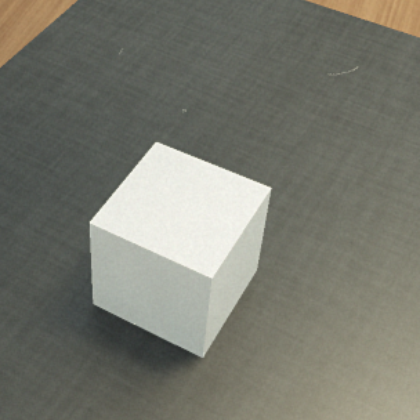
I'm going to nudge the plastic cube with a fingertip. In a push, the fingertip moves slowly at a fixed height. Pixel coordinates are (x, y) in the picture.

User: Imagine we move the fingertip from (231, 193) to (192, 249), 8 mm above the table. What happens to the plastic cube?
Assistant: It slides along with almost no turn.
